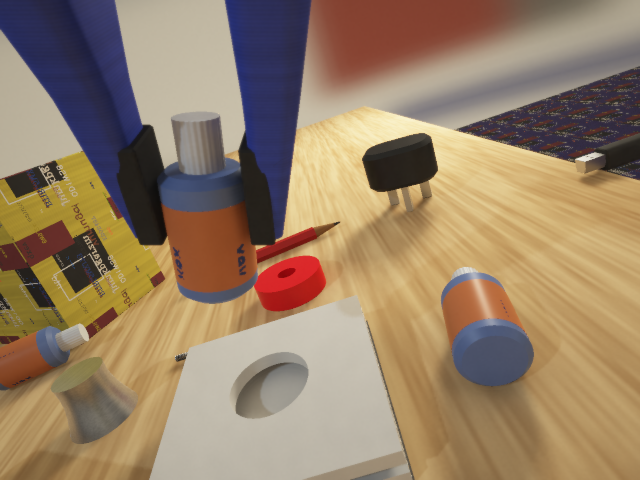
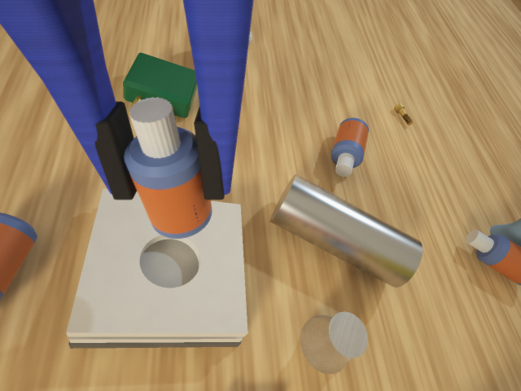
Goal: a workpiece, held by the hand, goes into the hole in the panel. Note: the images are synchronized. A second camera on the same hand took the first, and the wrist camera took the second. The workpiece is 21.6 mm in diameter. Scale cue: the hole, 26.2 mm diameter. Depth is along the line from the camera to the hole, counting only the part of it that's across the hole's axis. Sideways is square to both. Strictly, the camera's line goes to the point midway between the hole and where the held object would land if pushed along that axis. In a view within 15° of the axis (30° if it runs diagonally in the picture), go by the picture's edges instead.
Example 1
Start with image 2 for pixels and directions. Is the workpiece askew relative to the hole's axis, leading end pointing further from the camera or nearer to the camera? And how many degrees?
Nearer, 1°
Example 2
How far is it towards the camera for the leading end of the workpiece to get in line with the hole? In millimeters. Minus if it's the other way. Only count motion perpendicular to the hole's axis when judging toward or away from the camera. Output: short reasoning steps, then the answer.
Image 2: leading end at (182, 216), hole at (170, 259)
Image 1: leading end at (219, 284), hole at (268, 382)
Let g be the gap along the axis, d the offset away from image 2's camera, and s the offset to the right in image 2
s ≈ 0.6 mm
In image 2 it looks 15.6 mm out along the axis: 0.45 g + 0.89 d = 15.6
In image 1 it looks 29.7 mm out along the axis: 0.76 g - 0.57 d + 0.3 s = 29.7
Solving: g = 37.7 mm, d = -1.5 mm
=> -1.5
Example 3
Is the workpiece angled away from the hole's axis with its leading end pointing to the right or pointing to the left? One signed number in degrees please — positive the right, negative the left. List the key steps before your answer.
Leading end at (182, 216)
30 mm back along its center line: (164, 155)
If it were straight, that would be at (195, 160)
The difference has a component of 32.1 px to the left
At about 3.52 px/mm, that's 32.1 / 3.52 = 9.1 mm
Its rear end leans asin(9.1 / 30) = 18° that way, so its leading end points to the right
=> 18
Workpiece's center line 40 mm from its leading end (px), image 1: (199, 142)
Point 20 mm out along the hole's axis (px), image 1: (244, 334)
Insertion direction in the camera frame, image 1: [0.30, 0.85, 0.43]
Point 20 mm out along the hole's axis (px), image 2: (176, 236)
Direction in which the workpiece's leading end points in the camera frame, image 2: [0.00, 0.65, 0.76]
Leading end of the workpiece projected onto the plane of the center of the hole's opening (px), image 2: (171, 263)
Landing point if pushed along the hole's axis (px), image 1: (267, 379)
